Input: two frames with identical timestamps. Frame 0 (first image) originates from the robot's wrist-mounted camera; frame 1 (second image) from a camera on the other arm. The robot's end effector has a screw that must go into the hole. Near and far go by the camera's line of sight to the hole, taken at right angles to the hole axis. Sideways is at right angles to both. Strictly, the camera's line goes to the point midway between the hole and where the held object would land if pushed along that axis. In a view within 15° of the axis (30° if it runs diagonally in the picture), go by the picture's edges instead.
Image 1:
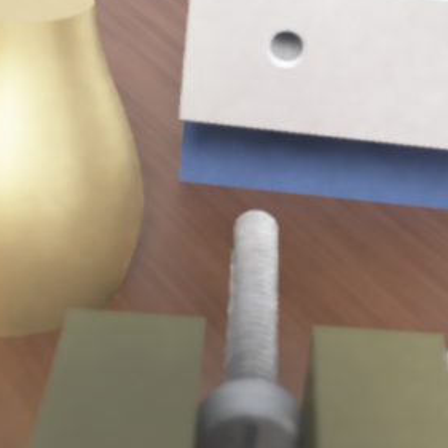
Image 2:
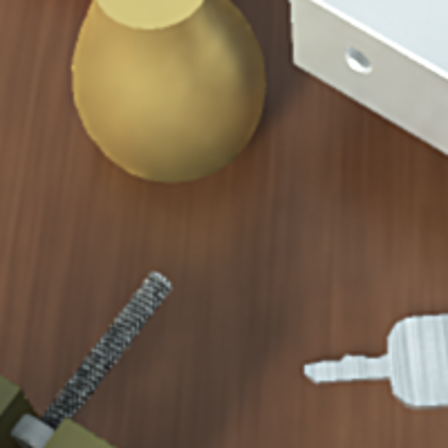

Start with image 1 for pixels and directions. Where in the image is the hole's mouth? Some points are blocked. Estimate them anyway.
(286, 47)
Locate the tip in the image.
(255, 228)
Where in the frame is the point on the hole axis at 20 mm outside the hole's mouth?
(282, 86)
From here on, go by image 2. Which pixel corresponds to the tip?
(162, 280)
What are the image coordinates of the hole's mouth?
(357, 60)
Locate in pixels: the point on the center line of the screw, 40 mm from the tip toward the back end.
(46, 432)
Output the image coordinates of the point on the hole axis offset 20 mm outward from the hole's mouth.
(307, 119)
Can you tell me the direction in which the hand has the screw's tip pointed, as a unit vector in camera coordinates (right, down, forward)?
[0.52, -0.75, 0.40]
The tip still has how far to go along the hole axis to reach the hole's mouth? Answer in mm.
70.6 mm
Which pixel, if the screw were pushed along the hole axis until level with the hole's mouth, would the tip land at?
(351, 58)
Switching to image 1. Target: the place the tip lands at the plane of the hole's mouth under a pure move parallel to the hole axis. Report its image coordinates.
(277, 50)
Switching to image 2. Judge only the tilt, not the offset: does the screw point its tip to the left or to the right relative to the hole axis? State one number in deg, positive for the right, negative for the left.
-3
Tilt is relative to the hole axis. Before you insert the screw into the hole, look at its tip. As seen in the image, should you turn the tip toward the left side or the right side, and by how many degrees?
The right side, 3 degrees
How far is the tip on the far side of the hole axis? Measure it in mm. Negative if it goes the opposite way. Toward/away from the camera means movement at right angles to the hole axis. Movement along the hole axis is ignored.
1.3
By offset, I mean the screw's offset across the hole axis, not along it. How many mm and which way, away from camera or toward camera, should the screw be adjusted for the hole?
1.3 mm toward the camera.
